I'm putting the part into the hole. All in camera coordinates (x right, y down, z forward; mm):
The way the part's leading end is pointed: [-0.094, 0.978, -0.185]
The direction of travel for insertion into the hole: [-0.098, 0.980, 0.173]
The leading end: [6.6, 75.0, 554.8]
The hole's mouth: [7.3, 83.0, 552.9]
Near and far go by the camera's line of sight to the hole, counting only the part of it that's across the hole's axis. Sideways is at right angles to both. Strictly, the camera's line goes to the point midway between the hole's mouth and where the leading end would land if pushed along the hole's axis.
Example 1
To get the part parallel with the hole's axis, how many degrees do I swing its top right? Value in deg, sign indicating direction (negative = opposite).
1

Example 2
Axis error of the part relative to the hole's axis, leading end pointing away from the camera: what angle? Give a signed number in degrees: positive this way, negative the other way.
-21

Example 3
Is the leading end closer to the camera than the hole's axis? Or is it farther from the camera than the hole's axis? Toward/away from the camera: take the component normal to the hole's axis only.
Farther

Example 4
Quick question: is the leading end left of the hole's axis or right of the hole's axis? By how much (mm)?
Left, 1.5 mm
